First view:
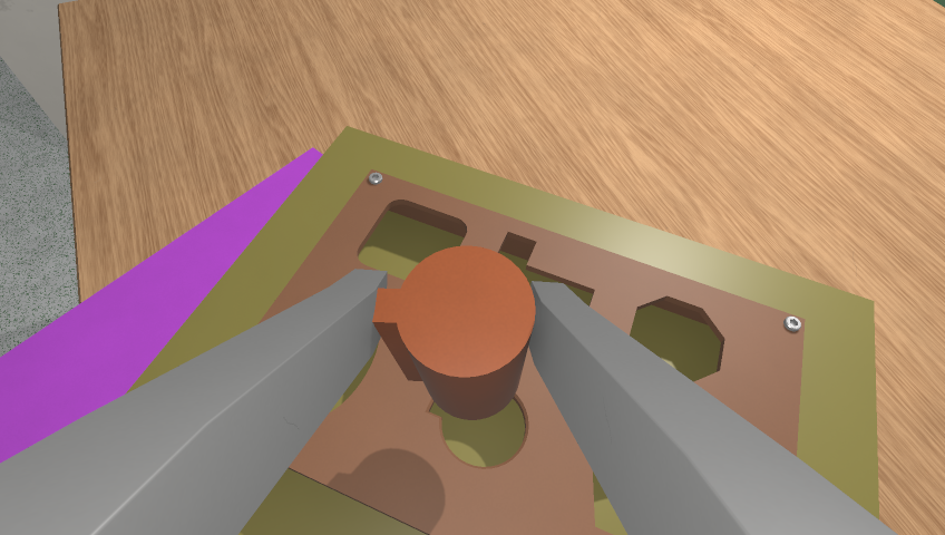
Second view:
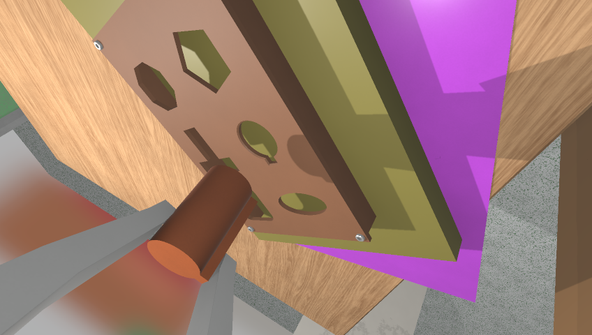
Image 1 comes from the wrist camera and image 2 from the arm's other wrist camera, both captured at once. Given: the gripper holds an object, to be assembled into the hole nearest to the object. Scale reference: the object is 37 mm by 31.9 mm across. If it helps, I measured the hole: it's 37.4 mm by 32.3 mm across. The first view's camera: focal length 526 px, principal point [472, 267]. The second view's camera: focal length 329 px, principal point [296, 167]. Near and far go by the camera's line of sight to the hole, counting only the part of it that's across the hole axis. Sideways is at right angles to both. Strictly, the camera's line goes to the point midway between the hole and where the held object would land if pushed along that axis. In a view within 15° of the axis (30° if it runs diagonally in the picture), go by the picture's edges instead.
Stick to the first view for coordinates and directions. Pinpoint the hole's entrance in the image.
[483, 422]
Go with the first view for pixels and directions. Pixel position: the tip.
[472, 370]
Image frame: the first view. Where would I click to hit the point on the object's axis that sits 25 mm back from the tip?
[470, 349]
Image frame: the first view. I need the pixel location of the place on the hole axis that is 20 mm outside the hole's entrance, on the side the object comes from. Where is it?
[487, 404]
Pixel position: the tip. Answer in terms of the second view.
[230, 184]
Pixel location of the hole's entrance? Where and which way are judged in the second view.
[256, 141]
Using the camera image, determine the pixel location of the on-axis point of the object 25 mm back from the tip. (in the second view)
[209, 211]
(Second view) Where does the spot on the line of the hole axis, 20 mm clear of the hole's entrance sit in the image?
[240, 159]
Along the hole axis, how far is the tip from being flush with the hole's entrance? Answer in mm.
35 mm
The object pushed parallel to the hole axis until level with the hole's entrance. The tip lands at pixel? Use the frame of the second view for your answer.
[260, 150]
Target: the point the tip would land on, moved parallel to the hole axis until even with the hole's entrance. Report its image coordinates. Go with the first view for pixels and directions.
[468, 406]
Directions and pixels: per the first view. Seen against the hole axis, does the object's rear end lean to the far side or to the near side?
Near side
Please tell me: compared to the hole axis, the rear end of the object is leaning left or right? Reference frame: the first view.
Left
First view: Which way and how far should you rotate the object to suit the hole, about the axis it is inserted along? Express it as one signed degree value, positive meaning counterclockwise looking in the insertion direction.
-20°
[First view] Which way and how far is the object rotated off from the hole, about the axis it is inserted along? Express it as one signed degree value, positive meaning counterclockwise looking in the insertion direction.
+20°
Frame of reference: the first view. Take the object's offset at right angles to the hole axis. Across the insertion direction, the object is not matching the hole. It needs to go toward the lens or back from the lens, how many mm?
Toward the lens, 5 mm.
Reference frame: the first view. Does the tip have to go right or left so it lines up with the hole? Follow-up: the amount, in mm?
Right, 7 mm
